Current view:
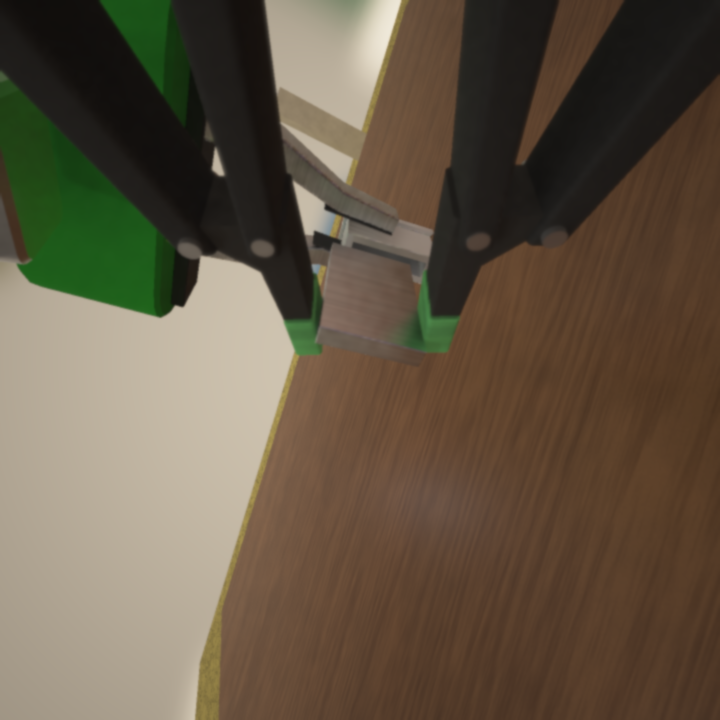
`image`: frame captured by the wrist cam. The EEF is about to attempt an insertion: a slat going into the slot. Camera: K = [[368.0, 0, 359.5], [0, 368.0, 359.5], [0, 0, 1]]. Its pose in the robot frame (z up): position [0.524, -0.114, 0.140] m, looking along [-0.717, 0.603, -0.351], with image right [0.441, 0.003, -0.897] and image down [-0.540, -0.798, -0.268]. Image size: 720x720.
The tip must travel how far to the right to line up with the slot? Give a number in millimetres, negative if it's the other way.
7.4
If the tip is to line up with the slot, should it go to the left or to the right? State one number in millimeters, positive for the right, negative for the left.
7.4
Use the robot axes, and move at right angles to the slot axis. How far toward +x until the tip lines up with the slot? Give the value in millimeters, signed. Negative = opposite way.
0.2
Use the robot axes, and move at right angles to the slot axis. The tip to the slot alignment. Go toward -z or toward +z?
-z
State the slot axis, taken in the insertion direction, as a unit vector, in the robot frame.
[-0.17, 0.98, -0.09]
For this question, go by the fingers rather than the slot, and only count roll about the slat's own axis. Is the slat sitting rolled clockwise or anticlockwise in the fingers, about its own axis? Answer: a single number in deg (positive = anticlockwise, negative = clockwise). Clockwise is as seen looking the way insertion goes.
-19
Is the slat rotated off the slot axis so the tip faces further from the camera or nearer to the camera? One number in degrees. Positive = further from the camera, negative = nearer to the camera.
0
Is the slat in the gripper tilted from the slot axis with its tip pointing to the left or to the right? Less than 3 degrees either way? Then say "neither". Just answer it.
neither
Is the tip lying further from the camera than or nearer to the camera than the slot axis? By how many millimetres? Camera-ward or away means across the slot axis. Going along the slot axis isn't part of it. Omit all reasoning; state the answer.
4.4 mm nearer
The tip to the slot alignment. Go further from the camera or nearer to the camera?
further
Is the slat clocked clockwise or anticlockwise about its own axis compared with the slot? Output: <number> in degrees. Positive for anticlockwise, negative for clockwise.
0
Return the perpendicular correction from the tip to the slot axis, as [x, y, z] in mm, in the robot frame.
[0.2, -0.8, -8.6]
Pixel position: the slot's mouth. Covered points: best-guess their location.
[387, 260]
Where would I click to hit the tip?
[369, 260]
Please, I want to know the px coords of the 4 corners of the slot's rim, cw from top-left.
[353, 241], [426, 263], [420, 277], [348, 256]
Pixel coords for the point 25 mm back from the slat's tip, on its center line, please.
[370, 293]
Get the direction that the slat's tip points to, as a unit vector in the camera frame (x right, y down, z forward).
[0.01, -0.66, 0.75]
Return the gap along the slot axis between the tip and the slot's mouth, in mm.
8.1
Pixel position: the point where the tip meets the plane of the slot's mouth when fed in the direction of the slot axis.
[369, 251]
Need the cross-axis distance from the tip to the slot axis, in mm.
8.7
